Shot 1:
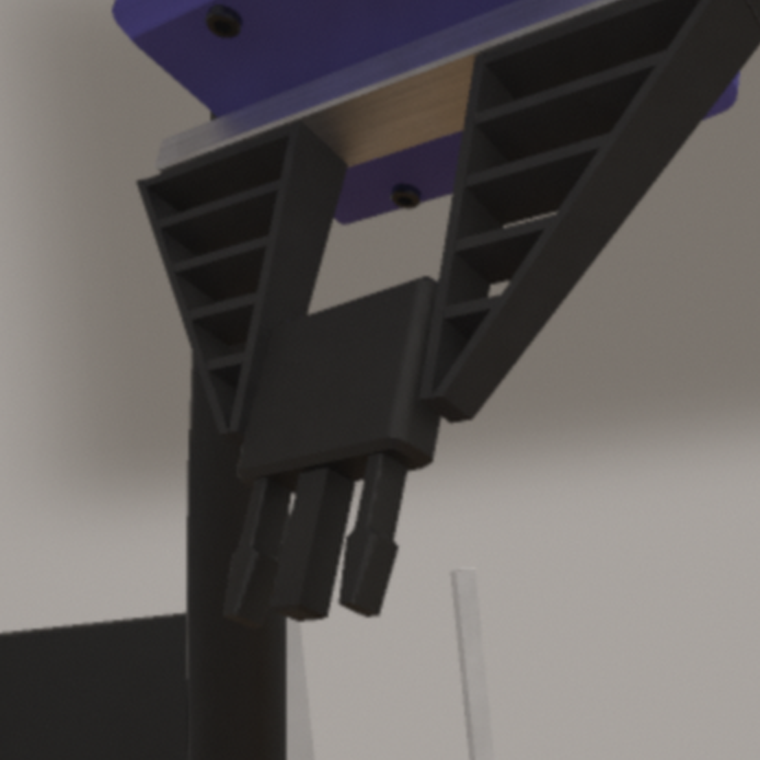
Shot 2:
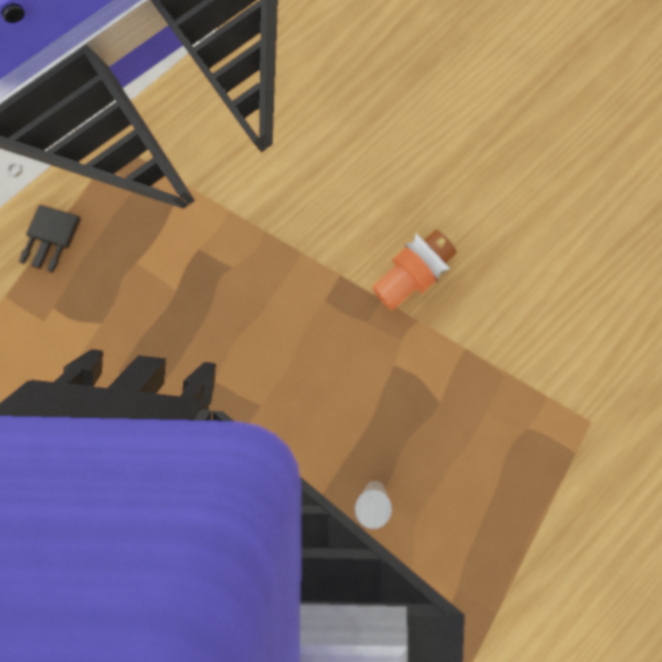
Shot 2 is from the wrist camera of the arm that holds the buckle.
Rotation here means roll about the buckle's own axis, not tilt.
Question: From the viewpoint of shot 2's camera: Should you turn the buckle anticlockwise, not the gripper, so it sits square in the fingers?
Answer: yes
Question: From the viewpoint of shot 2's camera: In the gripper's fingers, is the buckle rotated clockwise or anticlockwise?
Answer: clockwise
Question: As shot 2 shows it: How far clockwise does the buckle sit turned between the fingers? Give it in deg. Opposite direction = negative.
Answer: +5.4
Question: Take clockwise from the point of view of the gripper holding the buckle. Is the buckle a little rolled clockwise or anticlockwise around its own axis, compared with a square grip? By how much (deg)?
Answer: 5.4° clockwise
